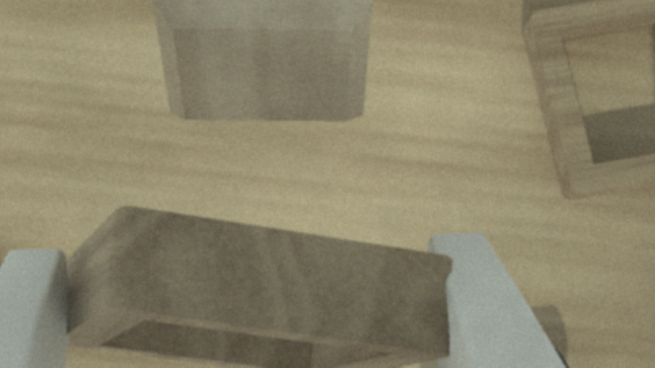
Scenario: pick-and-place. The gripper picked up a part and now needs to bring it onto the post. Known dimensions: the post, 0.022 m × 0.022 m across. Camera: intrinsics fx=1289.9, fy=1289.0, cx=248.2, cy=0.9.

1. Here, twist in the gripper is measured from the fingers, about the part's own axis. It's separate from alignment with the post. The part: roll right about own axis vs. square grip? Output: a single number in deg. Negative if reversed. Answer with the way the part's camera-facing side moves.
17

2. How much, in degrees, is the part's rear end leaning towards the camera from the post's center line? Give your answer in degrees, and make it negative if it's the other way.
-14

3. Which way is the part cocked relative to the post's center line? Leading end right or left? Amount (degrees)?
right, 3°

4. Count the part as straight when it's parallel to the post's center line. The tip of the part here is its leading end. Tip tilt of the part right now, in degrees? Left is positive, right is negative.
-3°

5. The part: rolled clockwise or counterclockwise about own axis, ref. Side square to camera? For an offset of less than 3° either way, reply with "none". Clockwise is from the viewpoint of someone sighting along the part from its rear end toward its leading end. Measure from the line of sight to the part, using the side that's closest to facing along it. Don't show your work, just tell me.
clockwise

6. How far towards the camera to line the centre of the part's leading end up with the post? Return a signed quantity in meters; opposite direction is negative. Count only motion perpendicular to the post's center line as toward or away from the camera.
0.0127

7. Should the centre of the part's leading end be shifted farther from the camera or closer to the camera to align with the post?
closer

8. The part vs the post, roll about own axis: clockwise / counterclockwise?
clockwise
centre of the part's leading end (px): (244, 258)
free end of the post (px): (263, 77)
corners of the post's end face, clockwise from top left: (172, 28), (351, 29), (346, 121), (185, 119)
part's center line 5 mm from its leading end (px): (240, 305)
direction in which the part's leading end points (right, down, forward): [0.09, -0.92, 0.37]
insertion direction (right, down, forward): [0.03, -0.81, 0.58]
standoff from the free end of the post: 0.0150 m
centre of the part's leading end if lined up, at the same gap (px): (260, 205)
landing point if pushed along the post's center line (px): (249, 136)
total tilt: 14°
